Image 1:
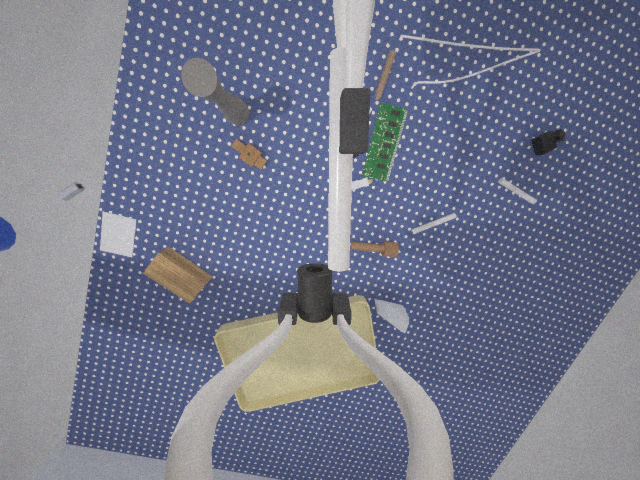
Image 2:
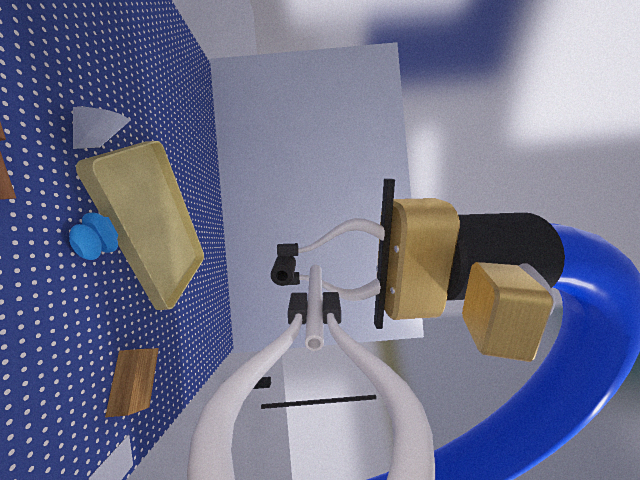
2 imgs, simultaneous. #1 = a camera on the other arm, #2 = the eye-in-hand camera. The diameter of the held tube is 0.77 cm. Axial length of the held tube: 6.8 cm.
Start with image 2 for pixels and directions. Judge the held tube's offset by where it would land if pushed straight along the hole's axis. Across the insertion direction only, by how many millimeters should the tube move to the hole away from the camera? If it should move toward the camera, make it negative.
+13.7 mm
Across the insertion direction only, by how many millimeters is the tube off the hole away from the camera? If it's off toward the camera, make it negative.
-13.7 mm
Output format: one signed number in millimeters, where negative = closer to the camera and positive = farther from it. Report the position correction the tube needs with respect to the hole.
13.7
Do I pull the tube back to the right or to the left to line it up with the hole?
left
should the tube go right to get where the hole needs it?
no
